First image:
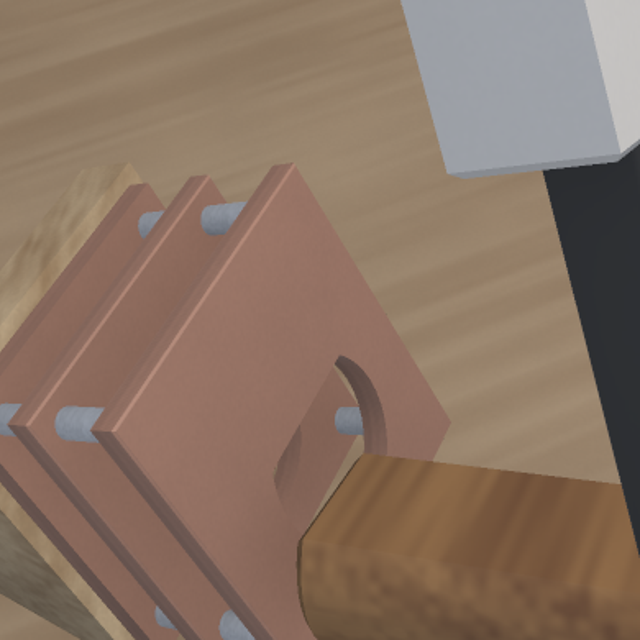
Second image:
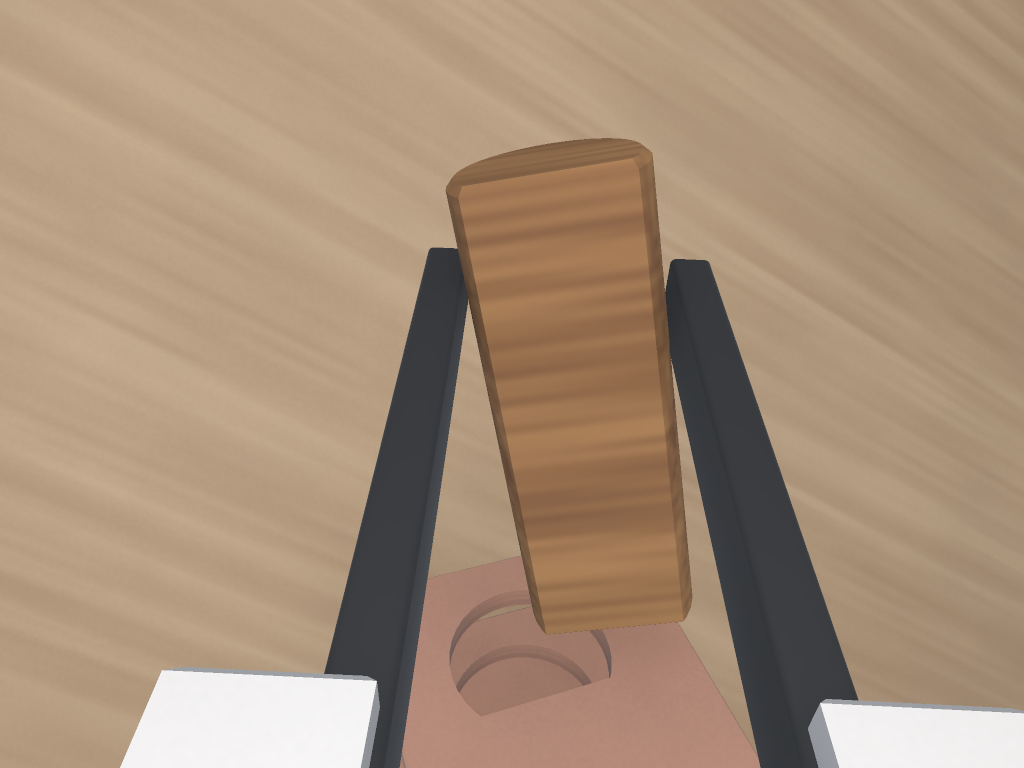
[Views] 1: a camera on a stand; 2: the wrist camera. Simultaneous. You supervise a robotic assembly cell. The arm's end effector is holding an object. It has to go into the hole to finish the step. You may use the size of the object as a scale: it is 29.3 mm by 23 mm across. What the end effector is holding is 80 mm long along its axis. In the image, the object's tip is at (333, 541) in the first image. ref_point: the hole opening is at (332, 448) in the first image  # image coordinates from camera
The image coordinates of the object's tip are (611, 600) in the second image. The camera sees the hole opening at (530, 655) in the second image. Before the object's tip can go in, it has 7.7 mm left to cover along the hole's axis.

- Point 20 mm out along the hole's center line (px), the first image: (442, 455)
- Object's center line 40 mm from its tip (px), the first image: (621, 588)
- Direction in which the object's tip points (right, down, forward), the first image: [-0.85, -0.03, 0.53]
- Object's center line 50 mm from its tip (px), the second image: (575, 356)
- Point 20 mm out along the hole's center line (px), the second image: (536, 585)
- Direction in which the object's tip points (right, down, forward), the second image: [0.17, 0.88, 0.44]
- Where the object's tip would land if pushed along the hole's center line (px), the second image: (607, 625)
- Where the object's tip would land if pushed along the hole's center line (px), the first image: (292, 536)

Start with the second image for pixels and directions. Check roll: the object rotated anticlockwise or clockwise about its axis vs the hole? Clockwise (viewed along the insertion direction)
Clockwise

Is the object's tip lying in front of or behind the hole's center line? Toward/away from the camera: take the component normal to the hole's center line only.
Behind

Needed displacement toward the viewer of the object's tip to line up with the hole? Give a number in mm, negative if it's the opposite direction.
9

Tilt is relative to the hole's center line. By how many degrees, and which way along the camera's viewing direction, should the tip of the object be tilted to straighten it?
9° away from the camera

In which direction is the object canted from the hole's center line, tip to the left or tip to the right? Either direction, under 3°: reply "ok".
Right

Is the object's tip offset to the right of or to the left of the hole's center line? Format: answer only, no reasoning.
Right

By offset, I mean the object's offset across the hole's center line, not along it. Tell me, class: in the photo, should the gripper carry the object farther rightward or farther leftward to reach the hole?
It should carry it farther leftward.

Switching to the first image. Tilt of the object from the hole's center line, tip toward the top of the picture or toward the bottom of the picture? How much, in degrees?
Up, 2°

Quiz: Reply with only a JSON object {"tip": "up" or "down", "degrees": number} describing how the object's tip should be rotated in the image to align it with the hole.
{"tip": "down", "degrees": 2}

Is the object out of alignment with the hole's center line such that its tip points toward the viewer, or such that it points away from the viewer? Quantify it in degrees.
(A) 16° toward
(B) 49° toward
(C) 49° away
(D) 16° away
A

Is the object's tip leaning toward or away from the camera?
It's leaning toward the camera.
